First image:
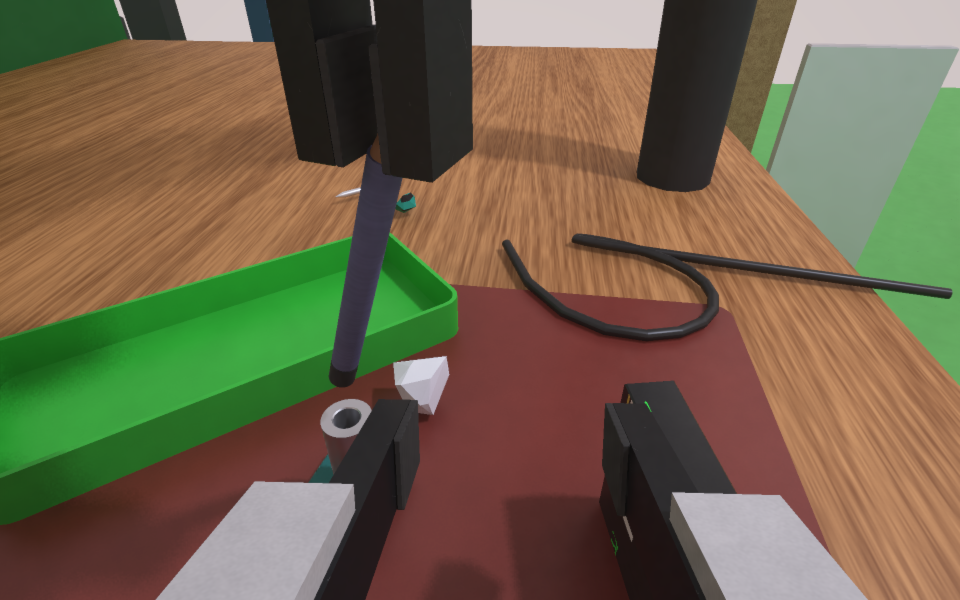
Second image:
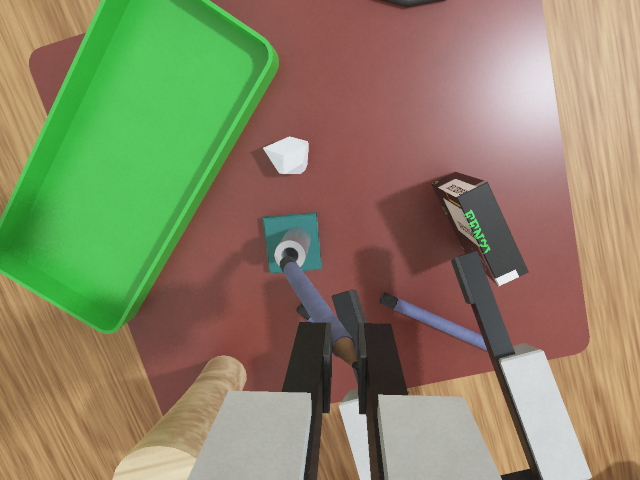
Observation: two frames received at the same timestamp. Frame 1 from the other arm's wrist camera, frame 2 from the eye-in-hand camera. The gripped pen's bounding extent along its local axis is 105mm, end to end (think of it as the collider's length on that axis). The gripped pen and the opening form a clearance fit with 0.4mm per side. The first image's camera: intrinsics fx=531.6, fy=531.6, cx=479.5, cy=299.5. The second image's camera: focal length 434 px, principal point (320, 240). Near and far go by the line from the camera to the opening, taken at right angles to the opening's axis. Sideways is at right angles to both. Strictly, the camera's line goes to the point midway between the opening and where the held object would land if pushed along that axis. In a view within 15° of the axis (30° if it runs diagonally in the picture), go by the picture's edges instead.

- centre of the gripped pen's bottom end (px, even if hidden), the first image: (341, 378)
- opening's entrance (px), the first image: (346, 417)
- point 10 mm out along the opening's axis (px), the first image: (342, 397)
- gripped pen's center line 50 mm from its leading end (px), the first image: (362, 277)
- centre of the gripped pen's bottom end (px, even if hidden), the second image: (286, 263)
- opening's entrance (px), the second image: (289, 255)
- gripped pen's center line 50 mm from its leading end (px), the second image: (312, 301)
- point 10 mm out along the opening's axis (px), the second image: (287, 260)
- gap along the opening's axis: 18.9 mm
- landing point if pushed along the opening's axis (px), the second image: (291, 254)
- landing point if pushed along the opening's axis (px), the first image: (349, 416)
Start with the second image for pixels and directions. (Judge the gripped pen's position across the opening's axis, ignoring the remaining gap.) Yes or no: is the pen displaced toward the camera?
Yes
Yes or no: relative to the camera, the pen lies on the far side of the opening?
No
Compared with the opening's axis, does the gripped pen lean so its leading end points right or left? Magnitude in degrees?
left, 20 degrees
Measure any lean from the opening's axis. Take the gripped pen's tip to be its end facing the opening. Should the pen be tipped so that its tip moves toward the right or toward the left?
Its tip should move toward the right.
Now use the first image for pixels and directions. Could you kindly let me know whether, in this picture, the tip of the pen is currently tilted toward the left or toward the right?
The tip is tilted toward the left.
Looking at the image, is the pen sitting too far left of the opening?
No
